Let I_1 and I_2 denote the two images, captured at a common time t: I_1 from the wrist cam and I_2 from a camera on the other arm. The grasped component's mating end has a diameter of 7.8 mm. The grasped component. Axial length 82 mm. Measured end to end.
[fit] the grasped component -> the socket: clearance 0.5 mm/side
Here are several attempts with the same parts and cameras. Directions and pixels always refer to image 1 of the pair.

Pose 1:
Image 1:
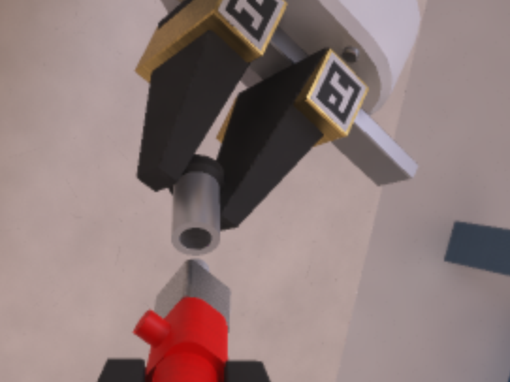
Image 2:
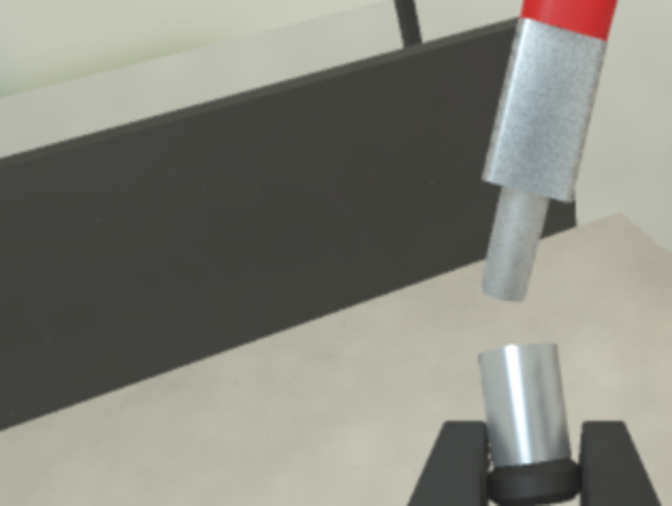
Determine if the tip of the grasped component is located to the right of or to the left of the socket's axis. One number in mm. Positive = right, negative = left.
0.0

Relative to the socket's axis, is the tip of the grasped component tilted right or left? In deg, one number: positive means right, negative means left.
1.6

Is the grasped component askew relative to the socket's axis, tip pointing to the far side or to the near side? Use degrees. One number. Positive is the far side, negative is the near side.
31.2
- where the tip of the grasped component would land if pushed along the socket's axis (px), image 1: (195, 244)

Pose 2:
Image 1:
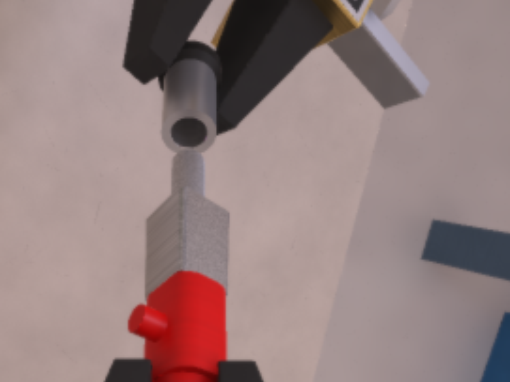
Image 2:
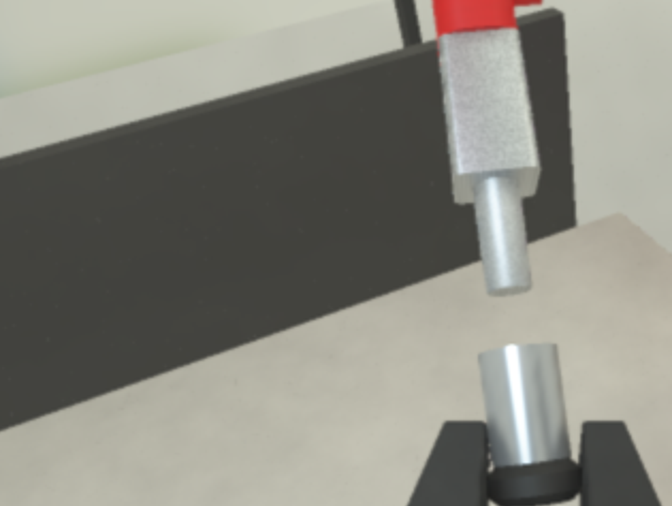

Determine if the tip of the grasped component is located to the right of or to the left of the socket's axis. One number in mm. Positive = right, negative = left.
0.0

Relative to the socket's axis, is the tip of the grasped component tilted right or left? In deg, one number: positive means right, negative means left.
0.0

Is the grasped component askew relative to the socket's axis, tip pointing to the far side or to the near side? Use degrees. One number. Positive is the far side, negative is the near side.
0.0
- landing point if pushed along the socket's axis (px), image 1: (188, 133)

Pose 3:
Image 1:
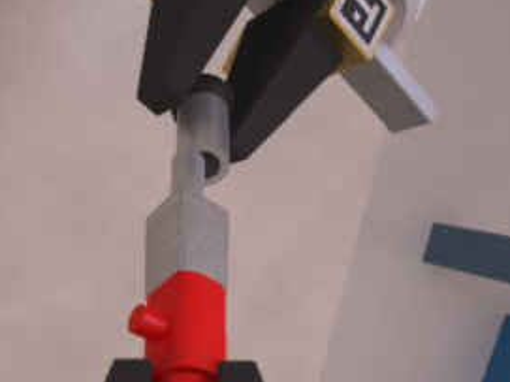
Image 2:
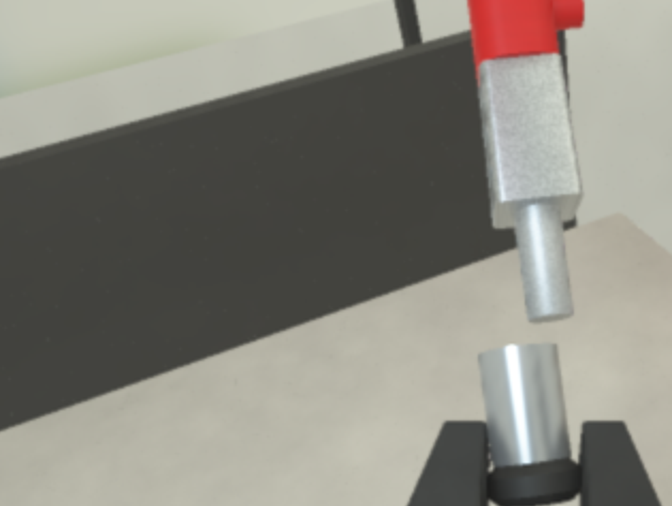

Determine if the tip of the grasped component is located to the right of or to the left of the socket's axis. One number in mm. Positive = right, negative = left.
-3.5

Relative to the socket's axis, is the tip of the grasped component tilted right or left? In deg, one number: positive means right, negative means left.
-0.1

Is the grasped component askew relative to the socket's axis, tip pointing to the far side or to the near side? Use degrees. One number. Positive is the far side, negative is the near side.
-0.2
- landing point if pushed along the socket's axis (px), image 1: (188, 148)

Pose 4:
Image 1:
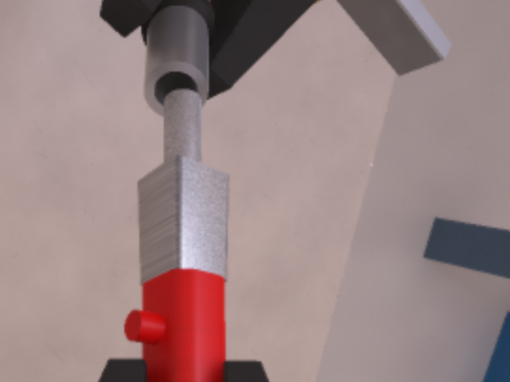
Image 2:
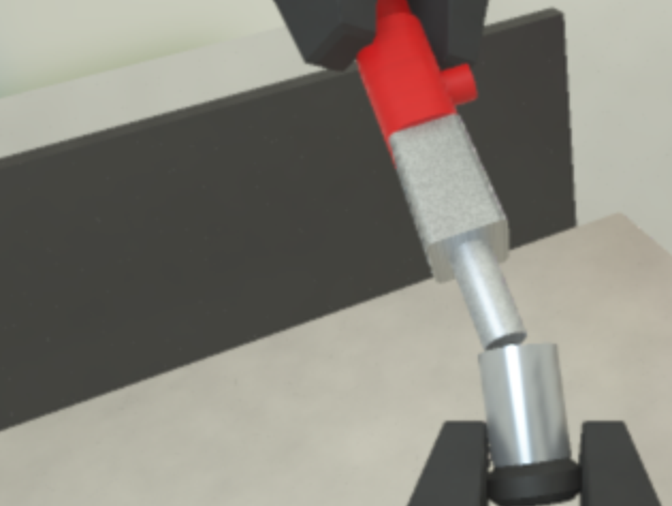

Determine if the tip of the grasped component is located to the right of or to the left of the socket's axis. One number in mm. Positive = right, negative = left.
1.5

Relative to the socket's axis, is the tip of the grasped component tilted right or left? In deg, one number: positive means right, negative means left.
-1.7

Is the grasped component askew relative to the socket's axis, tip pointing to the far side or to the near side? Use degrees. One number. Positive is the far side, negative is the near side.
-19.3
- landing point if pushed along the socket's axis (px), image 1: (182, 95)
